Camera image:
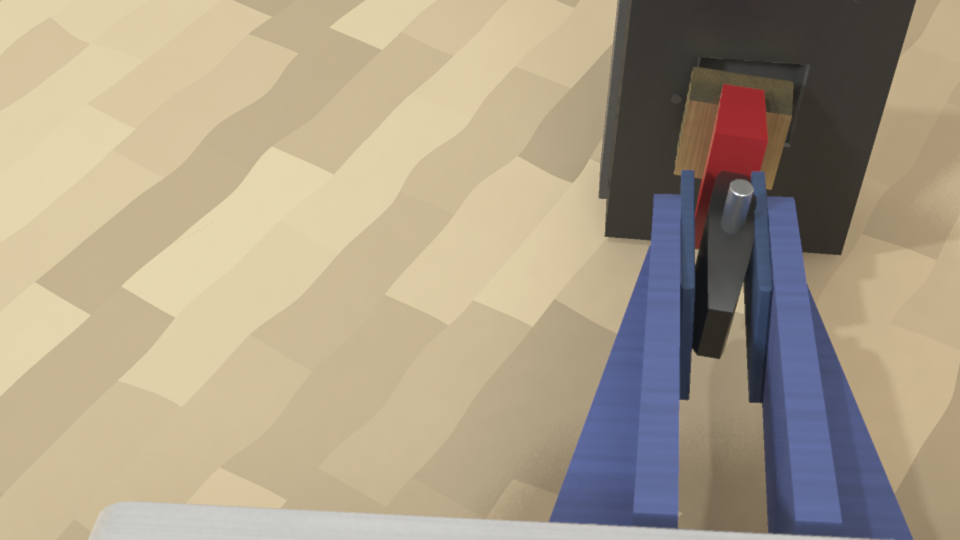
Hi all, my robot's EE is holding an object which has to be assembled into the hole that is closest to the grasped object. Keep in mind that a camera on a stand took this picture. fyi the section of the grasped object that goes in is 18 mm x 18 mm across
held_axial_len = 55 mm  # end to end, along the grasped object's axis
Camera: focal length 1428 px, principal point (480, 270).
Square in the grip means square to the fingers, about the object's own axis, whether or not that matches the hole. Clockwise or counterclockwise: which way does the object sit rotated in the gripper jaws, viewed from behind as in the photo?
Clockwise

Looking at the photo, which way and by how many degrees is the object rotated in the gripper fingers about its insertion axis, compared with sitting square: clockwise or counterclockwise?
clockwise, 7°

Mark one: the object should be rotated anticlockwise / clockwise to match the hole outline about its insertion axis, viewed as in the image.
anticlockwise

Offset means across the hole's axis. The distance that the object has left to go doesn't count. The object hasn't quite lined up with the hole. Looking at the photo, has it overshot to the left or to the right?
It has overshot to the left.

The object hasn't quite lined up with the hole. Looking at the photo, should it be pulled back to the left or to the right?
It should be pulled back to the right.

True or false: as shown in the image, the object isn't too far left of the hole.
False

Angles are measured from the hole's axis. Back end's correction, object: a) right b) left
a
